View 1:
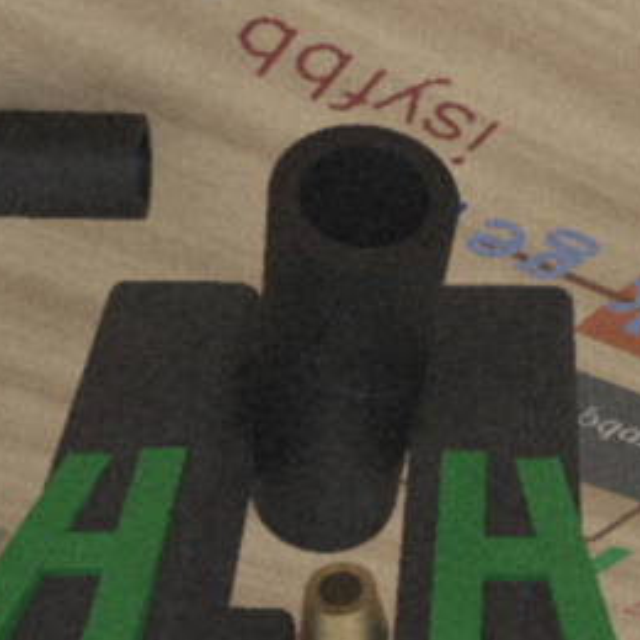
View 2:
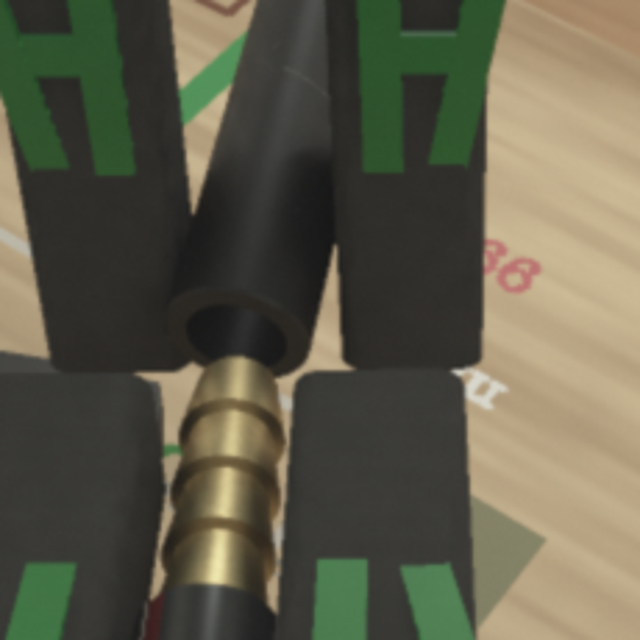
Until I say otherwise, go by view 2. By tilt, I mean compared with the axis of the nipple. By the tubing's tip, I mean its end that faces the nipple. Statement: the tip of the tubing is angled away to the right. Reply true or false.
false
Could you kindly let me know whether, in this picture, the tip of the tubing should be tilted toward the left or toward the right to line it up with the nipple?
The tip should be tilted toward the right.
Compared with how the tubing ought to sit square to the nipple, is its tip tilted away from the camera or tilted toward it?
Away from the camera
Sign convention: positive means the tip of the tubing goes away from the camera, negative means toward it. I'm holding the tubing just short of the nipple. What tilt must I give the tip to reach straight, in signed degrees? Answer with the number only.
-16.8
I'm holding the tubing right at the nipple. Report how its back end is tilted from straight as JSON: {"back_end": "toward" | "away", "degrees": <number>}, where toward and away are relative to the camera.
{"back_end": "toward", "degrees": 16.8}
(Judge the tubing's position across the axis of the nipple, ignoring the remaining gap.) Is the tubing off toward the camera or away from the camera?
away from the camera
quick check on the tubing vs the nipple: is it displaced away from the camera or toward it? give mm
away from the camera, 2.2 mm
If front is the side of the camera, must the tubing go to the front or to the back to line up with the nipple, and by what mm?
To the front, 2.2 mm.
